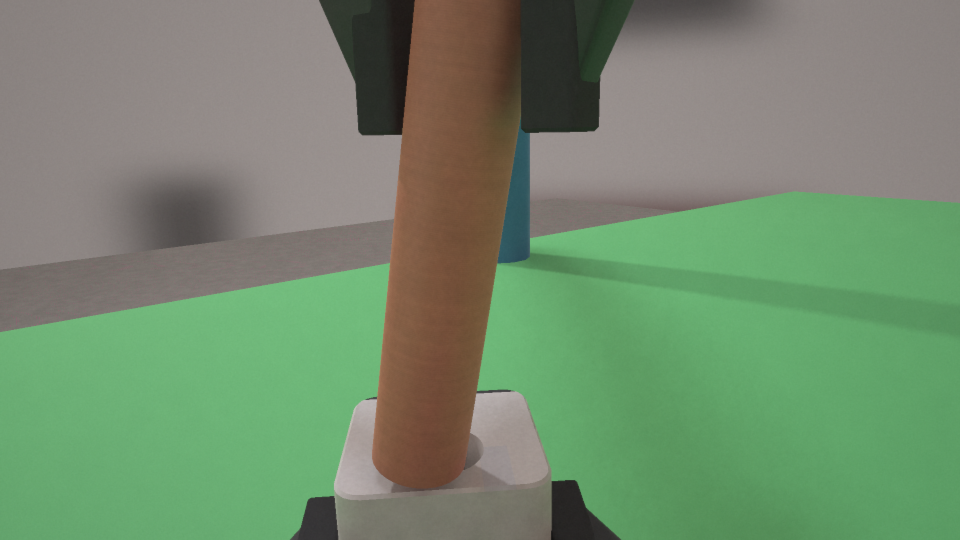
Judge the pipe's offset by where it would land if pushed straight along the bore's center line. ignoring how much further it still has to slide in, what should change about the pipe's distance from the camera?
make it farther
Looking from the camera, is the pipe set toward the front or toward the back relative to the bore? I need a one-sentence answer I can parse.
It is set toward the front.
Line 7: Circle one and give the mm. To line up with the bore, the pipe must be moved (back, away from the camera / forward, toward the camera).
Back, away from the camera, 5.7 mm
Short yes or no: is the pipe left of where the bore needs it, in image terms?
Yes
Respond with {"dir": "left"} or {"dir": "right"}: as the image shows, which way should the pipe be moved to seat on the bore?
{"dir": "right"}
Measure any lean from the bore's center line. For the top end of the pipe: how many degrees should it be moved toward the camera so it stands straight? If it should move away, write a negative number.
-7°
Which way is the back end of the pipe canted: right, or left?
It's canted right.
